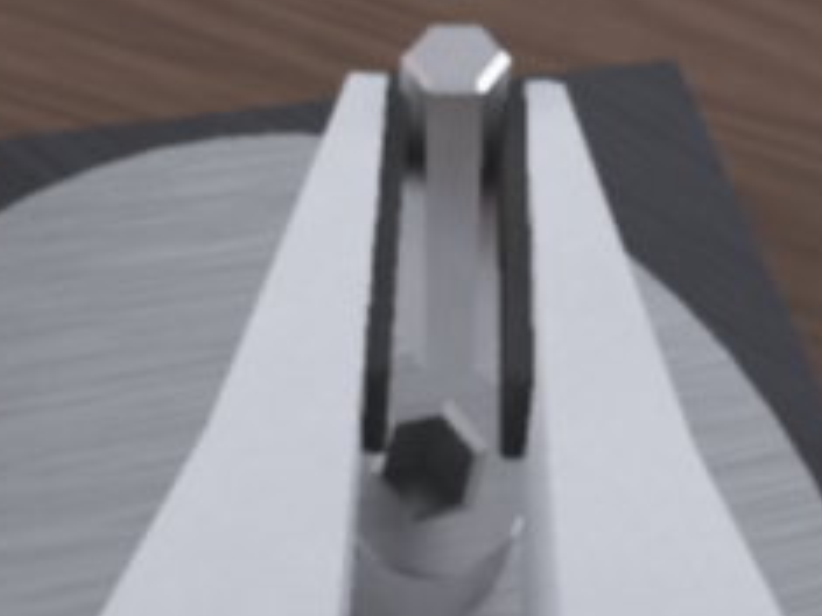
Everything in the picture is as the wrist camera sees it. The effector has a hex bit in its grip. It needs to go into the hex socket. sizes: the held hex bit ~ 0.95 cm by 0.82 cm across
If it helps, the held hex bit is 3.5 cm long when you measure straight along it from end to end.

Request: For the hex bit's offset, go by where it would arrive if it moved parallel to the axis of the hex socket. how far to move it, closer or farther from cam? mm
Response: closer, 3 mm
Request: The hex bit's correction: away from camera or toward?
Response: Toward the camera.
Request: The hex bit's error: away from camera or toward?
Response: Away from the camera.
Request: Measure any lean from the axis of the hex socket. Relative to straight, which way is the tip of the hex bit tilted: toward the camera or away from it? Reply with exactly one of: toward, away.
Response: toward
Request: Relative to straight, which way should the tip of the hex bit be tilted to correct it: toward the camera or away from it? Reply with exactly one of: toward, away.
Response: away
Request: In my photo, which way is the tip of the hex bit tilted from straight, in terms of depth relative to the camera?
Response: Toward the camera
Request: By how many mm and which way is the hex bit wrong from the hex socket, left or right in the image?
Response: 2 mm left
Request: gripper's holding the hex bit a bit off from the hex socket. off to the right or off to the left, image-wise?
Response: to the left
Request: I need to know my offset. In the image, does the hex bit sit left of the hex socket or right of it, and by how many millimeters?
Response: Left of it, 2 mm
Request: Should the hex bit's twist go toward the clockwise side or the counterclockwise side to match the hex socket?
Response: counterclockwise
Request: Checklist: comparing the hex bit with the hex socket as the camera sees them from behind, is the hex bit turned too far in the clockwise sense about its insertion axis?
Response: Yes
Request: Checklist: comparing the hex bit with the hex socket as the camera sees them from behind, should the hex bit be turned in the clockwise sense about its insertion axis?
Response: No
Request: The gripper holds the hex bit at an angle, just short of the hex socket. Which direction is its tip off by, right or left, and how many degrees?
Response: Right, 10.9 degrees
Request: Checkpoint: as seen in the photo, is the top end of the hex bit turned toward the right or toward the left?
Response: left
